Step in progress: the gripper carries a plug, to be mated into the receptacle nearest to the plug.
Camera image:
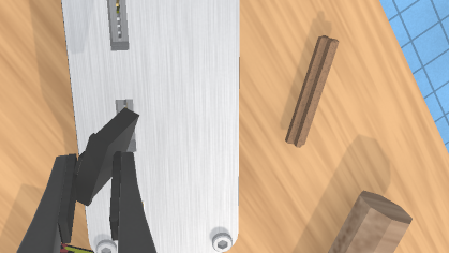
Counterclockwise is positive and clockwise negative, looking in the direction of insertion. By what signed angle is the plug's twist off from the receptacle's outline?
-22°

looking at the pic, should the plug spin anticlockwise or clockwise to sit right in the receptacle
anticlockwise

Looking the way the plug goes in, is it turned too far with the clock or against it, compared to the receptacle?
With it

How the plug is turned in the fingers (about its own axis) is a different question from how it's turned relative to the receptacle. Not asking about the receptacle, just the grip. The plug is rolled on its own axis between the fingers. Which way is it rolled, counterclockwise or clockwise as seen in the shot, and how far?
Clockwise, 22°

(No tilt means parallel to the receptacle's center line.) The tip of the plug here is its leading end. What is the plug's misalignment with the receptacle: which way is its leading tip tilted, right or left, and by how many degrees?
Right, 22 degrees

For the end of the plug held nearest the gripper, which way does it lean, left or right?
left

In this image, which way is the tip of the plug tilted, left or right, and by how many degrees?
Right, 22 degrees

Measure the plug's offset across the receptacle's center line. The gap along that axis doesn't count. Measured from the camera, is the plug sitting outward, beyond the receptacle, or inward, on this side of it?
Inward

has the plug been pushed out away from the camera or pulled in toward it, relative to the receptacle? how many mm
pulled in toward the camera, 6.1 mm

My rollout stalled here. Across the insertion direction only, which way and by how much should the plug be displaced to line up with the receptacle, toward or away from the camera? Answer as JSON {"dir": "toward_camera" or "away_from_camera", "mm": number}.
{"dir": "away_from_camera", "mm": 6.1}
